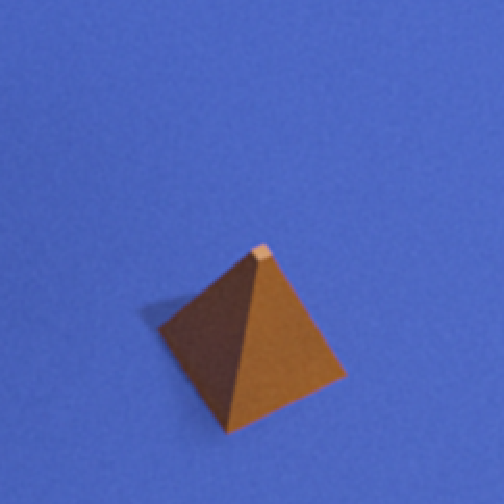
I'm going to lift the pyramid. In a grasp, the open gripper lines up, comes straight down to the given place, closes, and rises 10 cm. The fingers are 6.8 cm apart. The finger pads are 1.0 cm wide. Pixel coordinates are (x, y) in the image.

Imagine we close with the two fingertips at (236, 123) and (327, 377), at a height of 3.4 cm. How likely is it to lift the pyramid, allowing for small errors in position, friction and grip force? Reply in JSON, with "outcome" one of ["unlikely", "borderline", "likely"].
{"outcome": "borderline"}
